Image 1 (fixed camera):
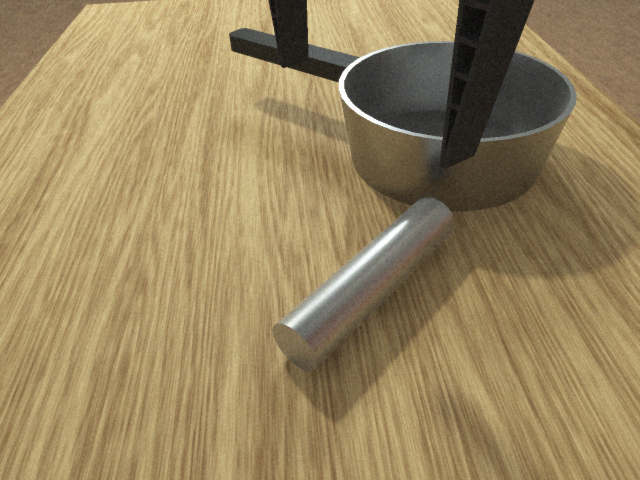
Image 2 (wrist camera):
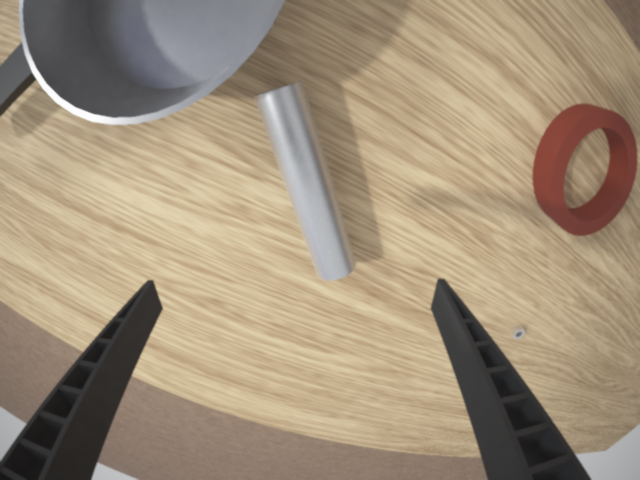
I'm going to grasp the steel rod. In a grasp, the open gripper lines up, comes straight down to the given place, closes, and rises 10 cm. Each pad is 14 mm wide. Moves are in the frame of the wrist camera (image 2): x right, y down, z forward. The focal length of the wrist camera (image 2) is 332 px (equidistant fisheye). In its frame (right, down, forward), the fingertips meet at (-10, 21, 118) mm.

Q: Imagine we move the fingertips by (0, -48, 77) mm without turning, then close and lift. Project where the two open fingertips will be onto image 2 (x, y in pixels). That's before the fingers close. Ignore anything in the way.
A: (217, 196) and (391, 194)

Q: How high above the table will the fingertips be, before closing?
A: 23 mm

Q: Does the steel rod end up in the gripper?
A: No.

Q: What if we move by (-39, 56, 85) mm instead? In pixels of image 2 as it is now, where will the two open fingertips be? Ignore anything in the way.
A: (170, 352) and (325, 358)

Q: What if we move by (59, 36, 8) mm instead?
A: (309, 381) and (536, 359)

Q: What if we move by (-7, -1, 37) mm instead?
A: (179, 280) and (394, 279)

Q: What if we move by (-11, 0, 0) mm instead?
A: (134, 293) and (404, 294)
